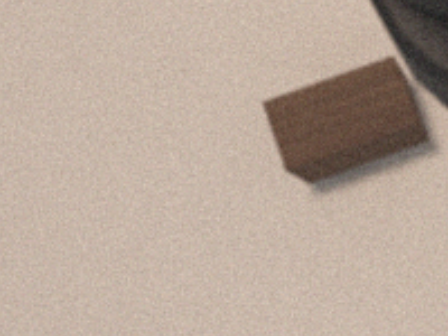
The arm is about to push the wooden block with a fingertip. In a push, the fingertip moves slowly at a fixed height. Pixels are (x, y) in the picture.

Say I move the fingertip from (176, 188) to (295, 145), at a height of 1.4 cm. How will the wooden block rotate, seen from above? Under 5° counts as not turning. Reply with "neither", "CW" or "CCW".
neither
